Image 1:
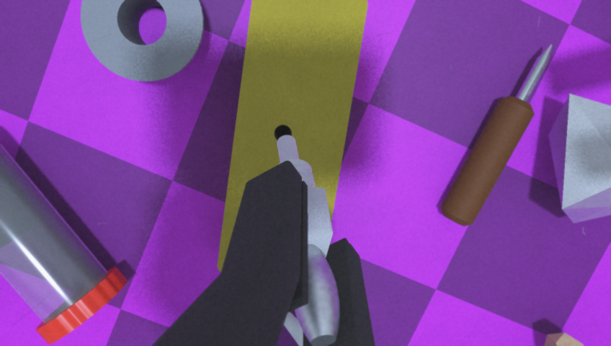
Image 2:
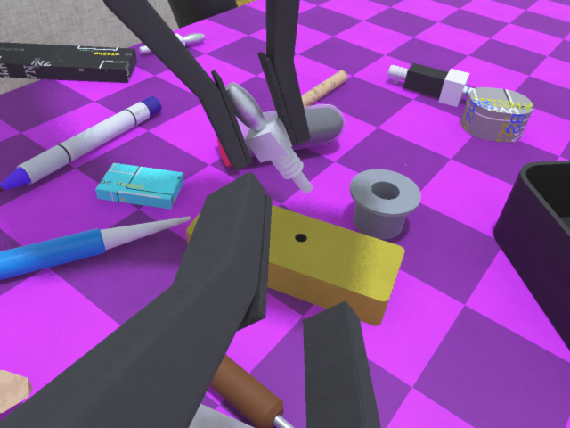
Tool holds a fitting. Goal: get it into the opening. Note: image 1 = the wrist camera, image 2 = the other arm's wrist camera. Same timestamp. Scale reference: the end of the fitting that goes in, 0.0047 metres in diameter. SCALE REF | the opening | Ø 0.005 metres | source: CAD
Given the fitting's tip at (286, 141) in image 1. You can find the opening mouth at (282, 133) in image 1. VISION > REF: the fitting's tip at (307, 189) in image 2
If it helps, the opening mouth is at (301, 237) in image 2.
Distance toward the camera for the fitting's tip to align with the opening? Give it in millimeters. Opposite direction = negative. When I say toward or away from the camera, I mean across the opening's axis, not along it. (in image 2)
-1.1

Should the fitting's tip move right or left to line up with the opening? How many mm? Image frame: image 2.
left, 0.4 mm

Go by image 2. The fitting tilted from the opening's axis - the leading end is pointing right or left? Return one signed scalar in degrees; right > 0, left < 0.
36
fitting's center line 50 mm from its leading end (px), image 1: (320, 322)
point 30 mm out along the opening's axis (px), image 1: (282, 144)
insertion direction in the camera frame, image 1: [-0.04, -0.17, 0.98]
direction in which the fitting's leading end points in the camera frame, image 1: [-0.15, -0.71, 0.69]
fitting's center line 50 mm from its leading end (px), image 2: (235, 94)
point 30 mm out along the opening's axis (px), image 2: (307, 184)
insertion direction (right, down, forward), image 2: [-0.07, 0.75, 0.66]
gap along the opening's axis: 28.4 mm
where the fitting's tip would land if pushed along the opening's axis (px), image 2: (301, 239)
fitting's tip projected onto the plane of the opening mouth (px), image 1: (286, 131)
